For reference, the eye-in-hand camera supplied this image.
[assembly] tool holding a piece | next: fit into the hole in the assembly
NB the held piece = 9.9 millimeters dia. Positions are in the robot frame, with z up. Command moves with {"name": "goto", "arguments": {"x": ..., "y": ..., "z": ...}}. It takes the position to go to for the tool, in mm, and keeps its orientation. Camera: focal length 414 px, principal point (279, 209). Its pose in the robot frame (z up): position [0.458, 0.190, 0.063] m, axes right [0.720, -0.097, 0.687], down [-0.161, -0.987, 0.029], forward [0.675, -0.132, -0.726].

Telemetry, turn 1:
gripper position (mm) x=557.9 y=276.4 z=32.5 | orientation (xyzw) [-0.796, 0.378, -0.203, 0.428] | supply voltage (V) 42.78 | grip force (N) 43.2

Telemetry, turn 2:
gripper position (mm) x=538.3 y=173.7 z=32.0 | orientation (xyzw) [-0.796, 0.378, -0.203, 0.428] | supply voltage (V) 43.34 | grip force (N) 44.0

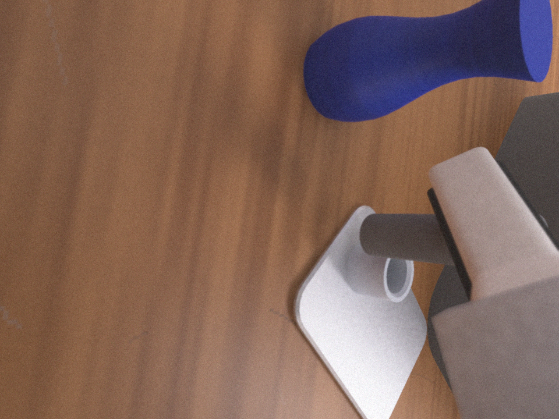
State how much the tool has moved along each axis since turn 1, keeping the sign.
x=-19.6 y=-102.7 z=-0.5

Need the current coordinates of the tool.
x=538.3 y=173.7 z=32.0
